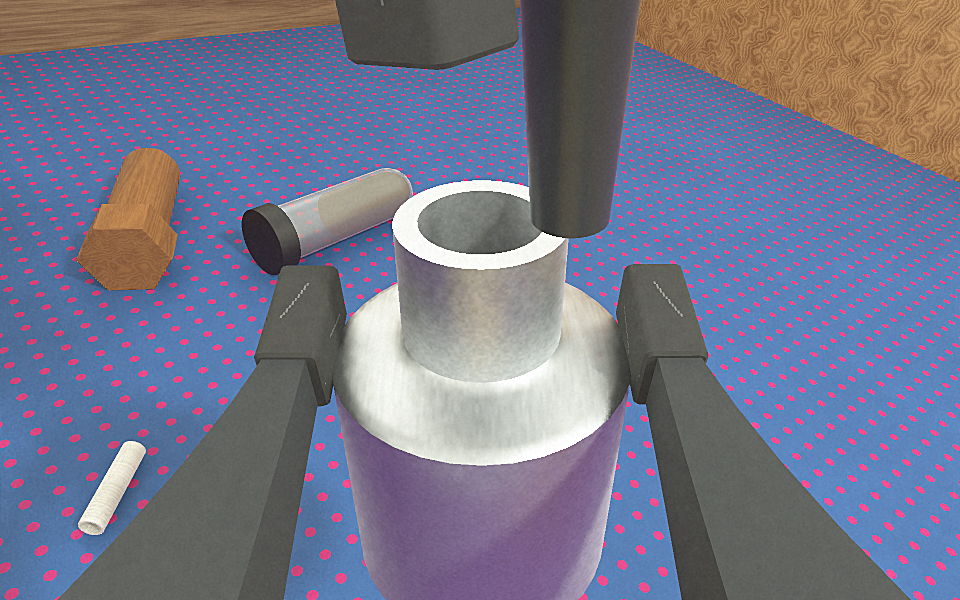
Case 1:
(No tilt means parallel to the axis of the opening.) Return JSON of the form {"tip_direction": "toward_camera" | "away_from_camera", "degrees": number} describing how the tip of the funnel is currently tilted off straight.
{"tip_direction": "away_from_camera", "degrees": 2}
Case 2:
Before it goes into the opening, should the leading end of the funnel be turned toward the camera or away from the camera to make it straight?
toward
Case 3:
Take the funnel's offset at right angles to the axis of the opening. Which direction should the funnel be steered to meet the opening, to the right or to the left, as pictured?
It should be steered to the left.
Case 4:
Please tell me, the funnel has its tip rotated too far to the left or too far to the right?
Too far to the right.
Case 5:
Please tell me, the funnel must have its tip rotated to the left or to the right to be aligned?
To the left.
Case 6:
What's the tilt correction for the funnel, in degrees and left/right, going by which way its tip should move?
2° left
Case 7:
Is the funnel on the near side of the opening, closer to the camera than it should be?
Yes
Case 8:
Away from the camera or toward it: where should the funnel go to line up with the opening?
Away from it
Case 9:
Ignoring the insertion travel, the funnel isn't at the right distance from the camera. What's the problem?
It's too close to the camera.
